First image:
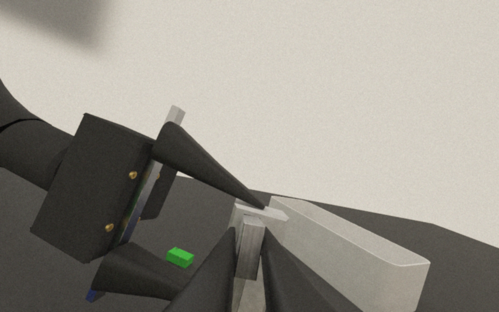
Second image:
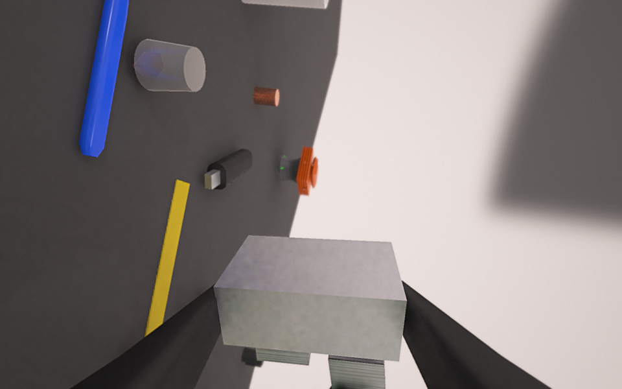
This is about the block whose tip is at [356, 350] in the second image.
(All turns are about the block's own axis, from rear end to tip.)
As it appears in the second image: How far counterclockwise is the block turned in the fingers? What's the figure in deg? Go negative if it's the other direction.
11
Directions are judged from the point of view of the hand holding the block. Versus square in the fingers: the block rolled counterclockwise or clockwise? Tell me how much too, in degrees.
Clockwise, 11 deg
